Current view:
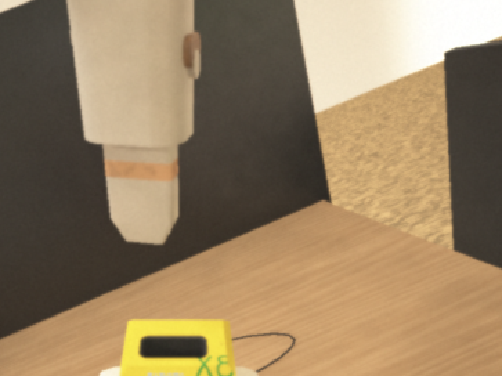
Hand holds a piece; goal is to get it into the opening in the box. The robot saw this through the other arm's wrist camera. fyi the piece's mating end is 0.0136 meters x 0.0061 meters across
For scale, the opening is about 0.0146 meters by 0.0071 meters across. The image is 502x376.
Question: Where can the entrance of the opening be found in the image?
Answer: (173, 346)

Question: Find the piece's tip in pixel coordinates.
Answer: (146, 238)

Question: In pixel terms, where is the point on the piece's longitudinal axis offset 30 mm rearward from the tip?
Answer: (136, 84)

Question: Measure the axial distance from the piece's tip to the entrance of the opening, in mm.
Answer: 22 mm

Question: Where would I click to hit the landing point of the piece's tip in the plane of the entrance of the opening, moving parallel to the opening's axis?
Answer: (150, 320)

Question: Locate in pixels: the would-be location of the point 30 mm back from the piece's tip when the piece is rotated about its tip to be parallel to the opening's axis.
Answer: (137, 85)

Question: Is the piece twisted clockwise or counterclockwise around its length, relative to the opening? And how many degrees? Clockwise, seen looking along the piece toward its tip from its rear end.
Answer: Clockwise, 13 degrees

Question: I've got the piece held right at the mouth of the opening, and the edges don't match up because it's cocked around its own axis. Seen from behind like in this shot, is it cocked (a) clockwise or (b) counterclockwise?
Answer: a

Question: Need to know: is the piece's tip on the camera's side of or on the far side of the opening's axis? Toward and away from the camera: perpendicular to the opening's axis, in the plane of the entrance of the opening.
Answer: Far side

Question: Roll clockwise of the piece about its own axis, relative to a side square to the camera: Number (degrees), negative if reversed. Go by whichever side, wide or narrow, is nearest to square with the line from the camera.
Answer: +19

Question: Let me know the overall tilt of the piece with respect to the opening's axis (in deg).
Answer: 1 degree

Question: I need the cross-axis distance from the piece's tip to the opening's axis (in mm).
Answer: 12 mm
